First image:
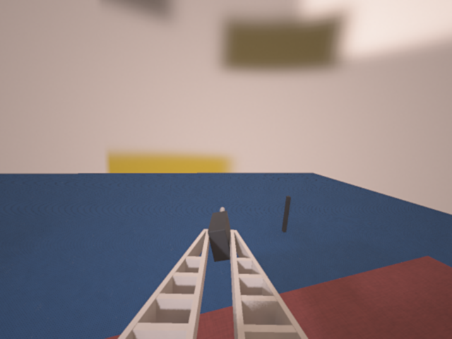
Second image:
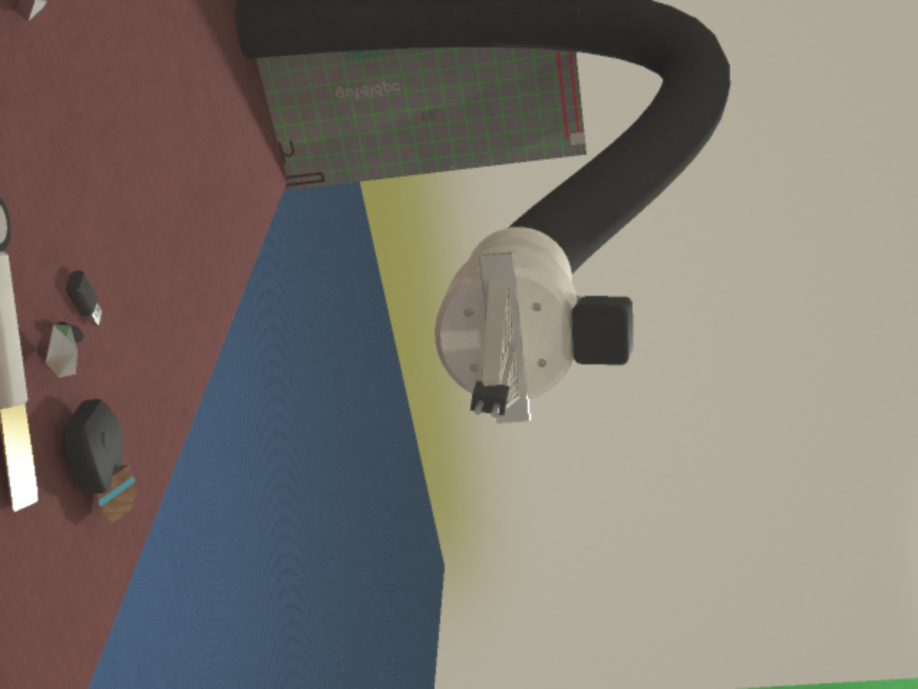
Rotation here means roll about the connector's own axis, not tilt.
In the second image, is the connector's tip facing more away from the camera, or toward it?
Toward
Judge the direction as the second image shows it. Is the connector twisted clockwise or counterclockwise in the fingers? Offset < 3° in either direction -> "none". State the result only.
Clockwise
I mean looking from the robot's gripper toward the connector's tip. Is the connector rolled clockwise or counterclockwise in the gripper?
Counterclockwise
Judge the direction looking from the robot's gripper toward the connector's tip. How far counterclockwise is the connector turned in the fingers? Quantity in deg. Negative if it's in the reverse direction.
14
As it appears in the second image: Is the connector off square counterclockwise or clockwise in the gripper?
Clockwise
